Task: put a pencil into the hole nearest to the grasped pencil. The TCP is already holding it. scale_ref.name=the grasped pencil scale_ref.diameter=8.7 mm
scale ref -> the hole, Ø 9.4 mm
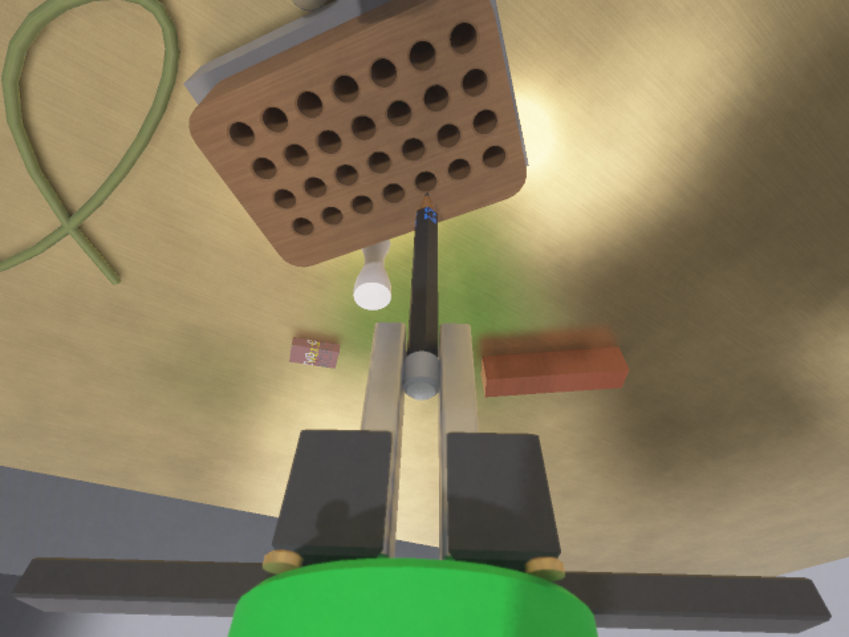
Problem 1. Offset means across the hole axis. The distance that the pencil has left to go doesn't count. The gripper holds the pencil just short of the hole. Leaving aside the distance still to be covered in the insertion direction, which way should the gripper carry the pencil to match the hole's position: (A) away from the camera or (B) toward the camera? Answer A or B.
A

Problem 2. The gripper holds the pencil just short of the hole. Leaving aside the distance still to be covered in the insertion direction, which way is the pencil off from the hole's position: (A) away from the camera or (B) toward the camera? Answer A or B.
B

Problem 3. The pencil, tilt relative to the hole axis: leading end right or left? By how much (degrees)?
4 degrees right

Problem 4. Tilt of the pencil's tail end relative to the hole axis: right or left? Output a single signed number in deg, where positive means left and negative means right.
4

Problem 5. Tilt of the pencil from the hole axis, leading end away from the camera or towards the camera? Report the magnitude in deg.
2 degrees away

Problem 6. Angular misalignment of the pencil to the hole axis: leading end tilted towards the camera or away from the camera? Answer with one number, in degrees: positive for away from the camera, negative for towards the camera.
2

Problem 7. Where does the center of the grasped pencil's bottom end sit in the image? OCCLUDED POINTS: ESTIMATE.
(427, 193)

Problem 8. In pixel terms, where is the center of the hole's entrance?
(426, 182)

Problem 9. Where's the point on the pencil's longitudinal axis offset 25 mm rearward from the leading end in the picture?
(426, 226)

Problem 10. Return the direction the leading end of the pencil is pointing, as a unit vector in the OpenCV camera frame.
[0.02, -0.69, 0.72]

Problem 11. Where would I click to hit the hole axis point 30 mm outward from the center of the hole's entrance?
(430, 221)

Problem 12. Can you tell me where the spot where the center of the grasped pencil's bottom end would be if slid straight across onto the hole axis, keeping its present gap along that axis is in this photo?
(427, 200)

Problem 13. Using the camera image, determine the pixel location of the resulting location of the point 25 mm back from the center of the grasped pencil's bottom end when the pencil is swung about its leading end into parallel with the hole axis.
(430, 228)

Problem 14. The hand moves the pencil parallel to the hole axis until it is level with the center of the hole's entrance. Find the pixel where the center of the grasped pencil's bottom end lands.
(425, 175)
